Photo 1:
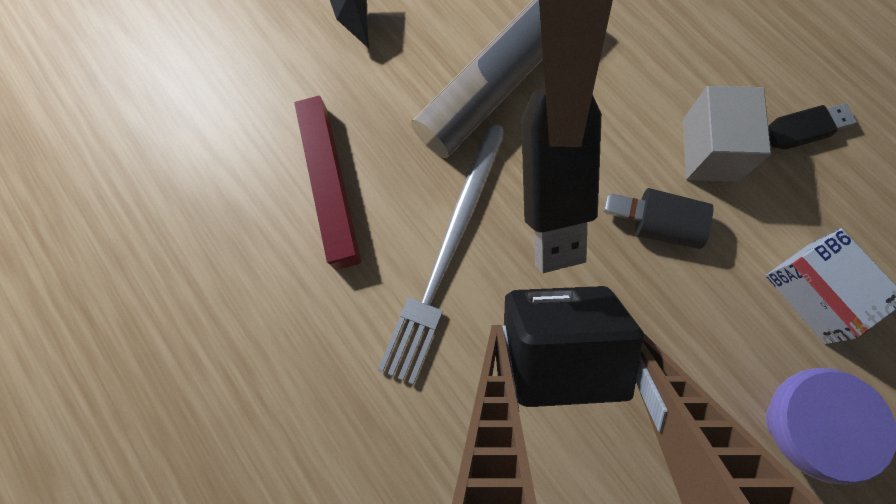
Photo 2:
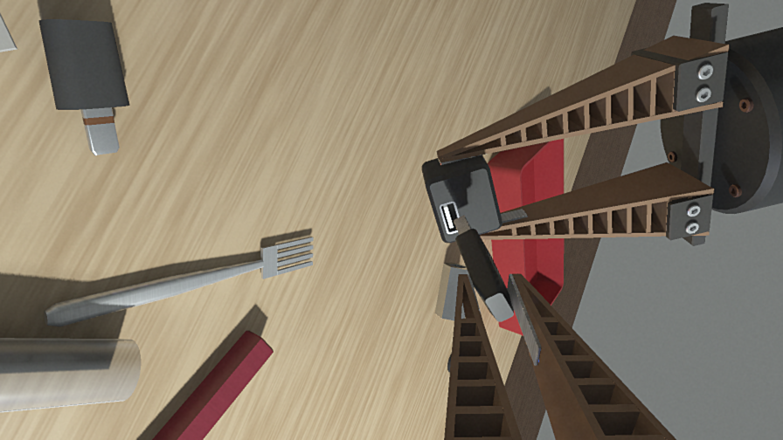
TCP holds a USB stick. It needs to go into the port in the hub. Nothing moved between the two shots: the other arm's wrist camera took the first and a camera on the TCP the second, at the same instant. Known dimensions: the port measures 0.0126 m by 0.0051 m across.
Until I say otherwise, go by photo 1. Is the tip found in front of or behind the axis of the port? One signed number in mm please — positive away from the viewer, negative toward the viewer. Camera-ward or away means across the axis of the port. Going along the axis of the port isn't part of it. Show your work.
Photo 1: tip at (560, 264), port at (552, 296)
Photo 2: tip at (465, 228), port at (451, 218)
Let g be the gap along the axis, d the offset away from photo 1's camera, and s the offset to the right in photo 1
s ≈ 1.4 mm
In photo 1 it looks 8.1 mm out along the axis: 0.88 g + 0.48 d = 8.1
In photo 2 it looks 3.8 mm across the axis (right is positive): -0.95 d + 0.31 s = 3.8
Solving: g = 11.1 mm, d = -3.5 mm
=> -3.5
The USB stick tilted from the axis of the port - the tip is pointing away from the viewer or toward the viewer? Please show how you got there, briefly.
If it were straight, the USB stick would be seen about 65° from end-on
It's seen about 60° from end-on
Its back end leans 65 - 60 = 5° toward the viewer, so its tip points away from the viewer
=> Away
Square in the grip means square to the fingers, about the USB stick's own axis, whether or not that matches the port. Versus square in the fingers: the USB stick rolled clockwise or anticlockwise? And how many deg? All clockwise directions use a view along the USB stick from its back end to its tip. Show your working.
Across its tip, its midline runs from (538, 269) to (582, 259)
Square in the fingers, that would run from (536, 263) to (585, 264)
So it's rolled about 29° anticlockwise
=> Anticlockwise, 29°
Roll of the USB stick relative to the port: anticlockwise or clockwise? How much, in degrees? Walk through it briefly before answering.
Across its tip, its midline runs from (538, 269) to (582, 259)
Matched to the port, that would run from (536, 267) to (584, 261)
So it's rolled about 12° anticlockwise
=> Anticlockwise, 12°
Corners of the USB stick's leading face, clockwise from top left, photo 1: (534, 265), (577, 255), (587, 263), (542, 274)
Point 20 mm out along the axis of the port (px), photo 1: (558, 226)
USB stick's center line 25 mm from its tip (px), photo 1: (561, 168)
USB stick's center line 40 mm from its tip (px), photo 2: (497, 301)
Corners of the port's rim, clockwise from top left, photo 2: (440, 206), (453, 202), (461, 229), (448, 232)
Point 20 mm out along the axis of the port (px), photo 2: (458, 244)
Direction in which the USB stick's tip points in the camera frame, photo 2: [-0.11, -0.53, 0.84]
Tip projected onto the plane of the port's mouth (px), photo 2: (460, 214)
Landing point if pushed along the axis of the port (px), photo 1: (557, 303)
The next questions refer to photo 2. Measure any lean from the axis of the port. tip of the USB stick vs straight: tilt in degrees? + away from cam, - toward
-6°
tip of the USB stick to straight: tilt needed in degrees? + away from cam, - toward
+6°
